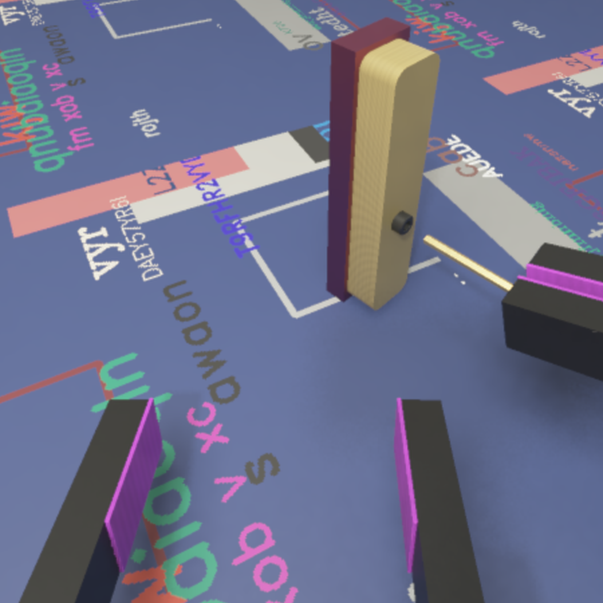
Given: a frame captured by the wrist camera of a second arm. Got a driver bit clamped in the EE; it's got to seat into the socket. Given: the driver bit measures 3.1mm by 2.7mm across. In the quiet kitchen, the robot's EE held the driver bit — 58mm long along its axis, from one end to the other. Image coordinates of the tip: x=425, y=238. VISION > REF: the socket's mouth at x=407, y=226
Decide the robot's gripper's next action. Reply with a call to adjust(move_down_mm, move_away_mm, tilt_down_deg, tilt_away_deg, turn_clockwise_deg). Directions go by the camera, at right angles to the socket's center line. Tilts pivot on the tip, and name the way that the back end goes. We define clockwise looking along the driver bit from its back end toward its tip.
adjust(-0.4, -0.4, 0, 0, 4)
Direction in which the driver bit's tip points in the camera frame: [-0.72, -0.48, 0.49]
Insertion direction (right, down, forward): [-0.72, -0.48, 0.49]
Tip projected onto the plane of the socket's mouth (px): x=407, y=227
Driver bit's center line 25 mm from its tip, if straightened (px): x=494, y=279
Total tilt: 0°
